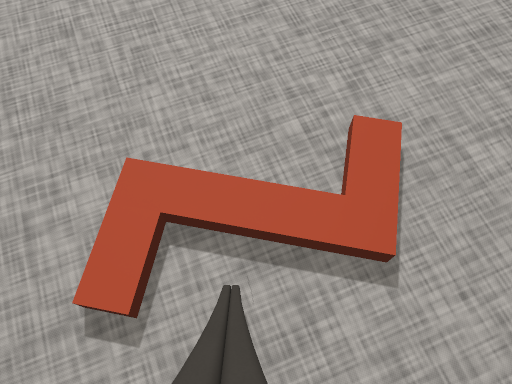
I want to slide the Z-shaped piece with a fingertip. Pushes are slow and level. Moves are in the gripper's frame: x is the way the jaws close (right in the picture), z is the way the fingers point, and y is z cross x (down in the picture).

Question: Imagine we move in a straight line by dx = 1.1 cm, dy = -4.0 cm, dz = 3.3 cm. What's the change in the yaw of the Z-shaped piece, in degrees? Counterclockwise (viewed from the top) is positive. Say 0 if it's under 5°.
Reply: 0
